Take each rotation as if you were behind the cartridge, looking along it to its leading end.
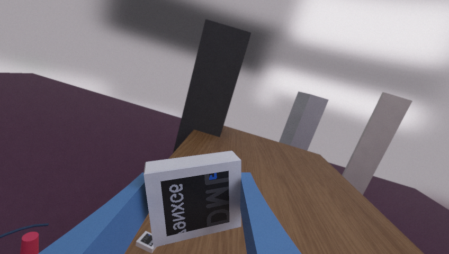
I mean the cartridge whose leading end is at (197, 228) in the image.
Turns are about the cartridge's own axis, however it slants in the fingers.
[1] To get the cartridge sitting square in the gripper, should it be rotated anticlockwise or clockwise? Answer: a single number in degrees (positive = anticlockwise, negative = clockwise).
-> -16.8

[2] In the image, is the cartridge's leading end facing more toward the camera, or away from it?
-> Away
